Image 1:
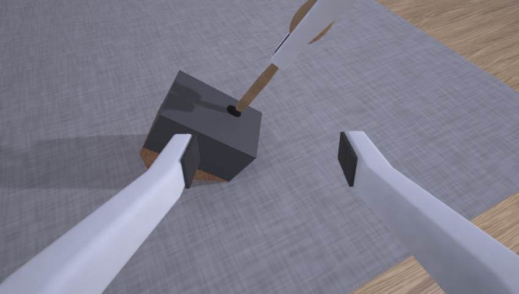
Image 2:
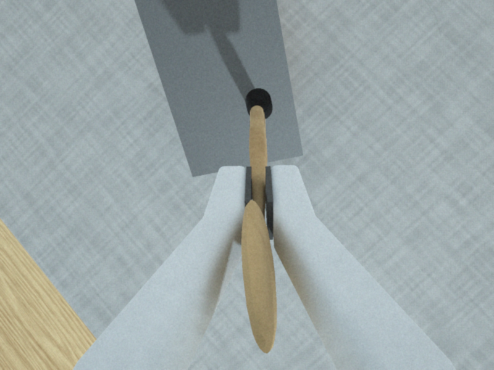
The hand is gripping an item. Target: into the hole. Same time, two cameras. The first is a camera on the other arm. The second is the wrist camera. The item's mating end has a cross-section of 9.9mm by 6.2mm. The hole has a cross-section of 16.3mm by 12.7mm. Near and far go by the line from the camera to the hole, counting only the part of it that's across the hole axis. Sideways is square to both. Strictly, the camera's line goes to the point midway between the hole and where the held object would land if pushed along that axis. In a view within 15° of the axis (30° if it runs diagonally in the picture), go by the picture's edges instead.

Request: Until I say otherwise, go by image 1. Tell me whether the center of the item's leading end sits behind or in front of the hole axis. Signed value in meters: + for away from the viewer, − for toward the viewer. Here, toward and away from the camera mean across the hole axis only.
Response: -0.0004
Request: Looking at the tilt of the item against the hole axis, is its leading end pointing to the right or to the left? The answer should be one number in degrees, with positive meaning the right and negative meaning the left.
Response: -0.1
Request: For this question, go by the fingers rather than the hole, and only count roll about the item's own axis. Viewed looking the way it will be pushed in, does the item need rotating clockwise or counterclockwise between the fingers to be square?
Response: clockwise
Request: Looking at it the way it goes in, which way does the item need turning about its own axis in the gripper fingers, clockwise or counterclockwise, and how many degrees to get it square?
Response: 11.2° clockwise
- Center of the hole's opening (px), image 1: (234, 111)
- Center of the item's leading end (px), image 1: (238, 109)
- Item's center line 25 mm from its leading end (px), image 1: (251, 94)
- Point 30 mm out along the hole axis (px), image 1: (249, 92)
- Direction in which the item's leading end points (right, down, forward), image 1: [-0.53, 0.48, 0.70]
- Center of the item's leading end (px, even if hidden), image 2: (257, 113)
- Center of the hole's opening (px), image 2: (259, 104)
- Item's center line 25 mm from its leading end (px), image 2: (257, 132)
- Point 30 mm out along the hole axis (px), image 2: (259, 126)
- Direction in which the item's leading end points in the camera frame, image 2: [0.02, -0.49, 0.87]
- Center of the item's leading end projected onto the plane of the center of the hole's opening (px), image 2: (257, 109)
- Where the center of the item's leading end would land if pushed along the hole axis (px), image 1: (235, 112)
